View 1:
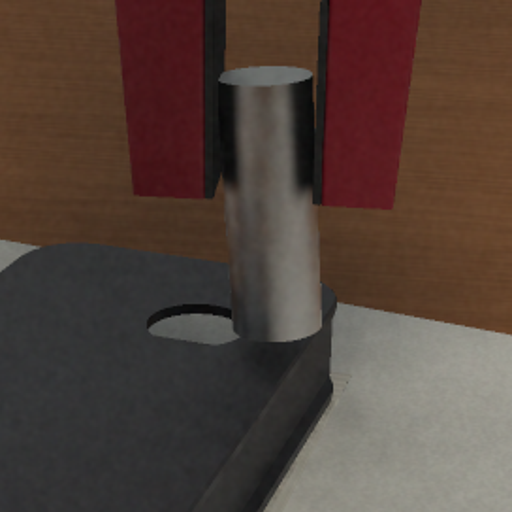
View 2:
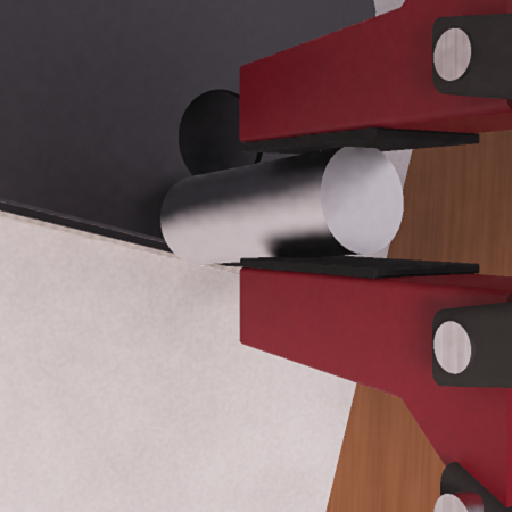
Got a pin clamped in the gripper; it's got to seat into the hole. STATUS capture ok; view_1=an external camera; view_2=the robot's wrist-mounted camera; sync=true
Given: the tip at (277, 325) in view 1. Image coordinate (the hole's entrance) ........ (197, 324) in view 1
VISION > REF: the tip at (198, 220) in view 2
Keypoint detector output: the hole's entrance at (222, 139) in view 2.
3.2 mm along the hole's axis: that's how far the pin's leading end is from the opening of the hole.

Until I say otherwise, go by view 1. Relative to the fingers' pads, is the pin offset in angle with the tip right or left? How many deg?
right, 4°
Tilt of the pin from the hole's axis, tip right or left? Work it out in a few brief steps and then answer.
Tip at (277, 325)
30 mm back along its center line: (266, 115)
If it were straight, that would be at (282, 118)
The difference has a component of 15.9 px left
At about 7.49 px/mm, that's 15.9 / 7.49 = 2.1 mm
Its rear end leans asin(2.1 / 30) = 4° that way, so its tip points right
Answer: right
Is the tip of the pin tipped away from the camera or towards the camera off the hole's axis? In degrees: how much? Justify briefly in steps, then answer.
If it were straight, the pin would be seen about 66° from end-on
It's seen about 69° from end-on
Its rear end leans 69 - 66 = 3° away from the camera, so its tip points towards the camera
Answer: towards, 3°
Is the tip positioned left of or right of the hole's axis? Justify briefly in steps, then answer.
Tip at (277, 325), hole at (197, 324)
Gap along the axis ≈ 3.2 mm
Pushed straight in, it lands at (276, 345)
Its miss has a component of 79.4 px right
Scale that way ≈ 6.85 px/mm
Offset = 79.4 / 6.85 = 11.6 mm
Answer: right
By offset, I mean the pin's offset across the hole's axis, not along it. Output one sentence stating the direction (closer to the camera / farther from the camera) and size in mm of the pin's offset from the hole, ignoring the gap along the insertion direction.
The pin is 7.0 mm closer to the camera.
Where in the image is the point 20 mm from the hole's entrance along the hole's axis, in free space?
(197, 194)
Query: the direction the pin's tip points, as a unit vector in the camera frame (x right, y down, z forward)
[0.03, 0.90, 0.44]
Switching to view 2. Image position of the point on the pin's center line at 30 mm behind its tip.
(334, 202)
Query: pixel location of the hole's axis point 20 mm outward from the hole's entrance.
(299, 129)
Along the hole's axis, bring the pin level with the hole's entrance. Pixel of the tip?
(188, 220)
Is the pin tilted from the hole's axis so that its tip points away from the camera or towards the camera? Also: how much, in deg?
towards, 4°
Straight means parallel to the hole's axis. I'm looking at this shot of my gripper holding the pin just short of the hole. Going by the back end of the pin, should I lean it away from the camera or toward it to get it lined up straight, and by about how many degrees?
Toward the camera, 4°
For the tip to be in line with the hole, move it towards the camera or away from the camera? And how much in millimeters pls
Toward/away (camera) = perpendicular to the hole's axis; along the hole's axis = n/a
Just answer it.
away, 6.7 mm
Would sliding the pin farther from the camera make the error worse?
No
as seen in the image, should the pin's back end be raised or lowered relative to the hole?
it should be lowered.
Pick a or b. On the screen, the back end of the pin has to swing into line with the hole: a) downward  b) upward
a
